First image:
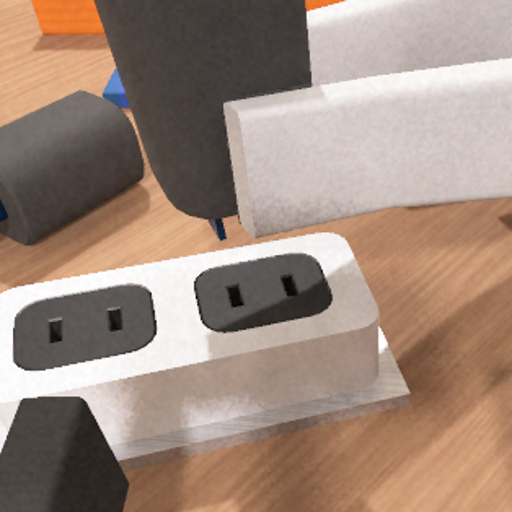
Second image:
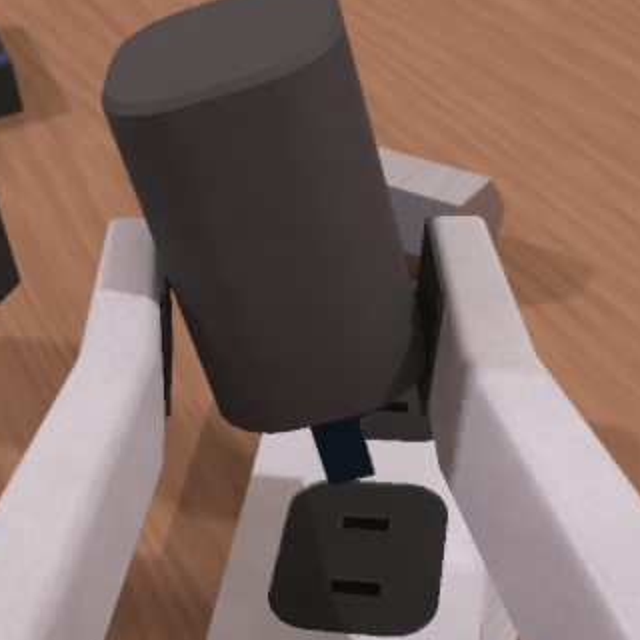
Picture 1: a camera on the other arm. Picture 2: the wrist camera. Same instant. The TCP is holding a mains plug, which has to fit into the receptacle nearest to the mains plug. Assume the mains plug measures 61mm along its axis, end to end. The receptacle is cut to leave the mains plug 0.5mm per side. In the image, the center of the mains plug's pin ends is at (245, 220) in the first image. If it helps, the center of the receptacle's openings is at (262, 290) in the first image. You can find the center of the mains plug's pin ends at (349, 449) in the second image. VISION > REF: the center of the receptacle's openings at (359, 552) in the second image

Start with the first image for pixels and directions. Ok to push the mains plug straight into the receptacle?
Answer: Not yet. Tilt the mains plug's back end 11 degrees away from the camera, pivoting on its tip. Turn it 12 degrees clockwise, as seen from its back end. Move the mains plug 1.2 mm right and 0.7 mm away from the camera. Then slide it straight in.

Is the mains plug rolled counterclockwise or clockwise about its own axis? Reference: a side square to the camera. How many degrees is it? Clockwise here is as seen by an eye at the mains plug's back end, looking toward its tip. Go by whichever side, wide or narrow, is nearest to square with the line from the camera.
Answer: counterclockwise, 16 degrees
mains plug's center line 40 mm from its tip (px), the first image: (208, 40)
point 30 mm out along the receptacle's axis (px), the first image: (244, 172)
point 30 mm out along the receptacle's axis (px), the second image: (348, 398)
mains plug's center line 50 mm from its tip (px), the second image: (244, 123)
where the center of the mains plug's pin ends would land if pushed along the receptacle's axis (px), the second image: (356, 546)
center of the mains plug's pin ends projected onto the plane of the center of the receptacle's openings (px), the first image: (257, 292)

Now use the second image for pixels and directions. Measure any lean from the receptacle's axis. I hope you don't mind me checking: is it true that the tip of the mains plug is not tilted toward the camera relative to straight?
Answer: No

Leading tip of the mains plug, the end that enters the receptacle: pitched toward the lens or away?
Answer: Toward the lens
